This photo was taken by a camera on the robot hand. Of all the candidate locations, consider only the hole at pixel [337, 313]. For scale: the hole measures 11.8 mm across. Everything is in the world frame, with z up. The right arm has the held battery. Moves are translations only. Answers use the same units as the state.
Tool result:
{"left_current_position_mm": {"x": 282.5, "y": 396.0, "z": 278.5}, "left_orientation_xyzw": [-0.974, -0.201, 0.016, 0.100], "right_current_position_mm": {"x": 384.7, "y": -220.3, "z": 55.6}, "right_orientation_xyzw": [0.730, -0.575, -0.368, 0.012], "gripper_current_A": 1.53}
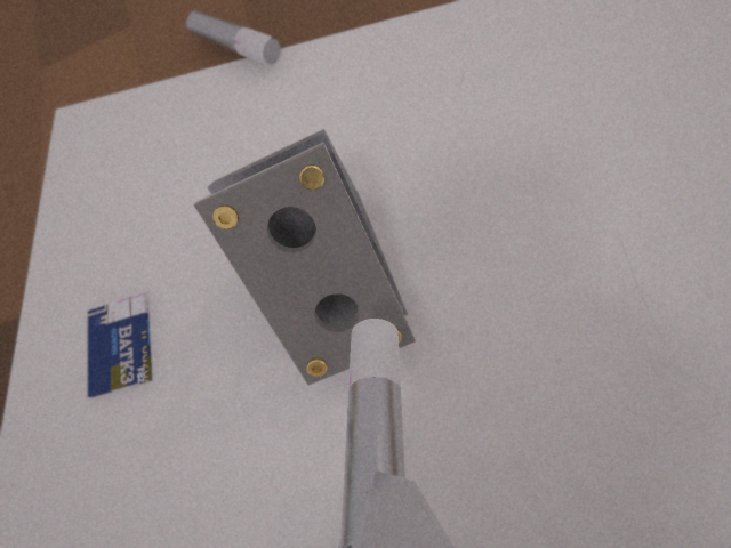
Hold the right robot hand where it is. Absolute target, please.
{"x": 384.7, "y": -220.3, "z": 55.6}
